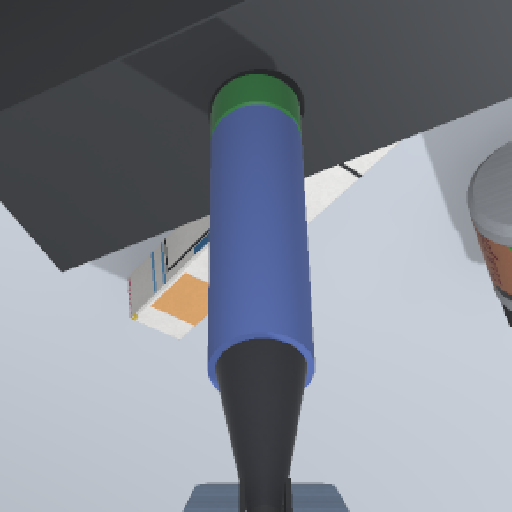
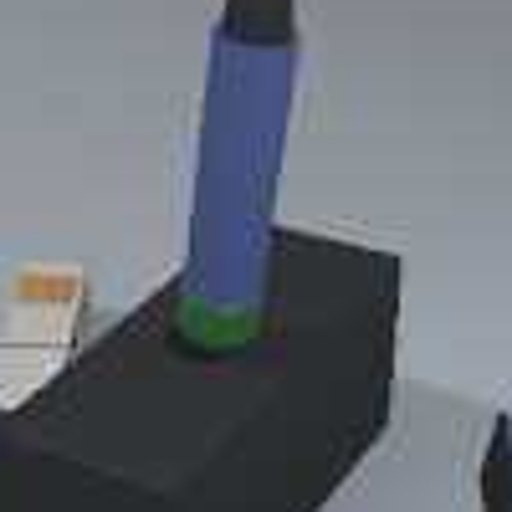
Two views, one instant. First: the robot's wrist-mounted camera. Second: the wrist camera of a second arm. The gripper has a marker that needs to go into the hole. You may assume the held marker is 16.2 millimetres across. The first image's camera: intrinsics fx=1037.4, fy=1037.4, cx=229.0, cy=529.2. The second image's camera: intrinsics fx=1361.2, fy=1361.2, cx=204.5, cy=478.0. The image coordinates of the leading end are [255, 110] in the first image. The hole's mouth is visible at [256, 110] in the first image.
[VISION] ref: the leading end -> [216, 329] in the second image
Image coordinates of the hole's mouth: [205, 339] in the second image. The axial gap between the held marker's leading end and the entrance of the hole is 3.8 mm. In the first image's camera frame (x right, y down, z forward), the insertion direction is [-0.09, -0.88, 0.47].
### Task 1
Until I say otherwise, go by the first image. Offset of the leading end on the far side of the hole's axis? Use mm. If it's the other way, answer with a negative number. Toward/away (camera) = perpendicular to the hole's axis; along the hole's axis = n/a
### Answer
-3.3
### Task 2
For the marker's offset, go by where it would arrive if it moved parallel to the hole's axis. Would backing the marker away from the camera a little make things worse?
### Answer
No
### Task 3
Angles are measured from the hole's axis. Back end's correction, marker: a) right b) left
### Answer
a
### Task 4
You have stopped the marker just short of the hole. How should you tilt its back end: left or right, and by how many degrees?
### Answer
Right, 5°
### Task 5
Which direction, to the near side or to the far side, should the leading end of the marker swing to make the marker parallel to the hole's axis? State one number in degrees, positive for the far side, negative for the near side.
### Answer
-5
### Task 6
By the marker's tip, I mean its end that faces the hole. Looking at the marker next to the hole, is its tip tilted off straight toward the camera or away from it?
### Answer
Its tip is tilted off away from the camera.
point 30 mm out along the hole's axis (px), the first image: [274, 230]
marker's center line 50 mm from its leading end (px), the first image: [260, 311]
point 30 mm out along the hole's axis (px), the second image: [203, 208]
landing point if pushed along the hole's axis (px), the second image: [217, 345]
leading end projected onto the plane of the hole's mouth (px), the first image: [253, 96]
